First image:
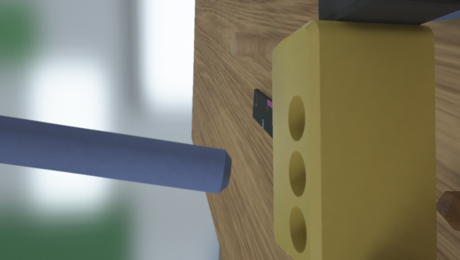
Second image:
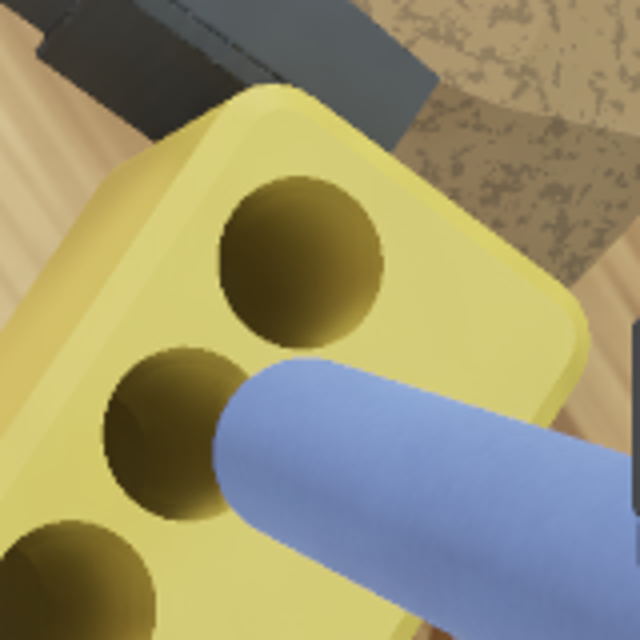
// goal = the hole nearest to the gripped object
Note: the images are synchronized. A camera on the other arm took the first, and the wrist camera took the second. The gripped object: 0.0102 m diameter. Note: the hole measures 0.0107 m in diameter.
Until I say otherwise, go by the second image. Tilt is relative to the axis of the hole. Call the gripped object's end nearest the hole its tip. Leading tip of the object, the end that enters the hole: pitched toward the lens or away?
Away
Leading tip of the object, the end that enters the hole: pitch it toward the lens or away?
Toward the lens
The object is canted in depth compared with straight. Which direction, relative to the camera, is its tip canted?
Away from the camera
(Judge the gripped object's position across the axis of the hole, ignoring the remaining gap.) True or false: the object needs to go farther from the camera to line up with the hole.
False
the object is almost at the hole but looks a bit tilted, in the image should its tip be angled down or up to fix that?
its tip should be angled down.
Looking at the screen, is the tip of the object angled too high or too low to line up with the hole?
Too high
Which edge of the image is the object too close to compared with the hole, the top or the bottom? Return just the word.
bottom
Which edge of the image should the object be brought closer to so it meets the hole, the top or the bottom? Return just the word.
top
